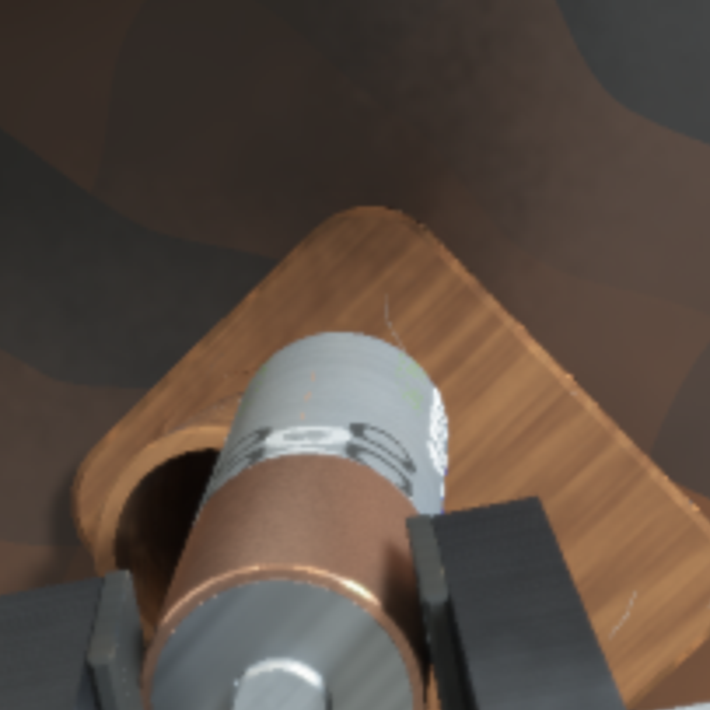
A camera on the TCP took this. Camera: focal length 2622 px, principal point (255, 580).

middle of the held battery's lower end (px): (341, 434)
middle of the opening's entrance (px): (214, 549)
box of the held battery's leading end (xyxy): [236, 331, 447, 535]
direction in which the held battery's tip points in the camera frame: [0.09, -0.31, 0.95]
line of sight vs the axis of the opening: 11°
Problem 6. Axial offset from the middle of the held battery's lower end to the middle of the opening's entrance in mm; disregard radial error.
Can't tell exactly when looking along the axis: probably 1 to 26 mm. A look from the side would settle it.
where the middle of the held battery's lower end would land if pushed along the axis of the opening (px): (353, 421)
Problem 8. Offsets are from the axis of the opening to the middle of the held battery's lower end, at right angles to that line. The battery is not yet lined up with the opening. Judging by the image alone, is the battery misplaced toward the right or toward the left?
Toward the right
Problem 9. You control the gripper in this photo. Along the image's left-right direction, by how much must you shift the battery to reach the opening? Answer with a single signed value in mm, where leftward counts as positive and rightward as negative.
+12.8 mm
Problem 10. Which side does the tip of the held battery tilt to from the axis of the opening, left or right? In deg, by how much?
2° left
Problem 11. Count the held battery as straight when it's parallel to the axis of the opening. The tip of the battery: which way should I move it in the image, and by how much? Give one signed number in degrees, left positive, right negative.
-2°
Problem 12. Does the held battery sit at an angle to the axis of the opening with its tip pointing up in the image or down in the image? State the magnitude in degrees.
9° up
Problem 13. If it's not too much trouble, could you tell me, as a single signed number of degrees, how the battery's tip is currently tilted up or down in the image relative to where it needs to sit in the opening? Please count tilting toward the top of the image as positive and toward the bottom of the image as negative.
+9°
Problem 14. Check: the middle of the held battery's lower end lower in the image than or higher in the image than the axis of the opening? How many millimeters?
12.0 mm higher
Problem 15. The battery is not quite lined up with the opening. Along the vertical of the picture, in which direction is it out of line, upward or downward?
Upward
